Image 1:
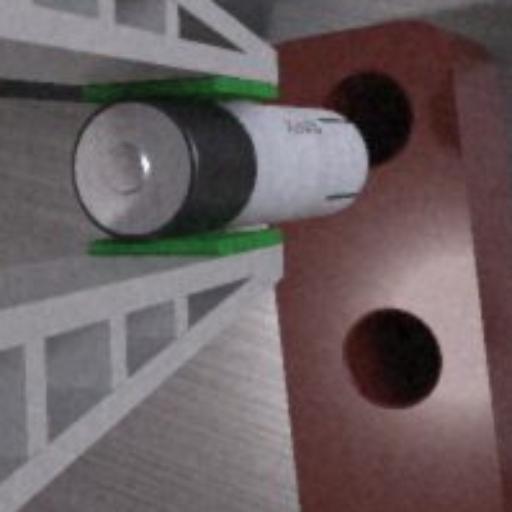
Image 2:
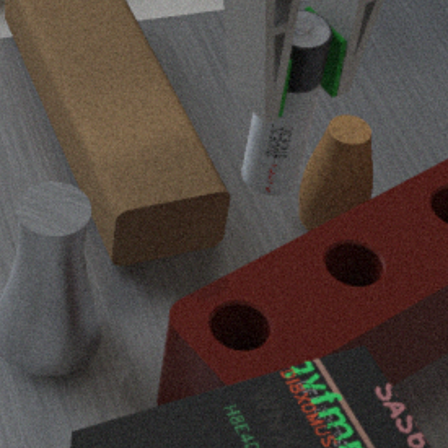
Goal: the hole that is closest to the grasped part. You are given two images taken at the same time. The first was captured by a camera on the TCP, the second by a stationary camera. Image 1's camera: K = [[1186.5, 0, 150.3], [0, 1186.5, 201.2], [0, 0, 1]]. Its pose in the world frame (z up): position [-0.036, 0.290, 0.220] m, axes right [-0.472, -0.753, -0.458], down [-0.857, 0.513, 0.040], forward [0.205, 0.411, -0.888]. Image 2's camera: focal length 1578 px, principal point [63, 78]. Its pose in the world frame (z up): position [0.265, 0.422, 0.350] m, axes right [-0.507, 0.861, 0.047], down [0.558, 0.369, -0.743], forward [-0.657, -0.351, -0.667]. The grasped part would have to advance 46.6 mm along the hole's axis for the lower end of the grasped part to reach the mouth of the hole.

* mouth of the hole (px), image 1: [363, 119]
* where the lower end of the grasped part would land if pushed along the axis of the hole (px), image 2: [246, 296]
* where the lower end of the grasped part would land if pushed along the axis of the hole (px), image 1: [409, 159]
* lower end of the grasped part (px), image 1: [317, 162]
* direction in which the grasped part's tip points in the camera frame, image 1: [0.49, -0.04, 0.87]
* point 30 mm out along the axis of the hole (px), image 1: [303, 114]
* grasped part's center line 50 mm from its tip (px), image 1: [130, 168]
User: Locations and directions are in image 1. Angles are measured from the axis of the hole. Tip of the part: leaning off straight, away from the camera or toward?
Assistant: Toward
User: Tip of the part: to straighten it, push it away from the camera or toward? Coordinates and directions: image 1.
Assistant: Away
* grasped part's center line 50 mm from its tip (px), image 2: [302, 28]
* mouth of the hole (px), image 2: [240, 325]
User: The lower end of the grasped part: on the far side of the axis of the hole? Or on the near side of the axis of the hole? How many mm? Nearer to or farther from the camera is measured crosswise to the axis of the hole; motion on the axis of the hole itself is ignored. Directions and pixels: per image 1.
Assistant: near side, 8.2 mm
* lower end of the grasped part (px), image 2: [269, 176]
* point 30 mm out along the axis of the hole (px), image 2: [255, 250]
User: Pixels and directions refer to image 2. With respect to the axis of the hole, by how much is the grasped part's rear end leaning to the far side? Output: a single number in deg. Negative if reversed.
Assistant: -1.3
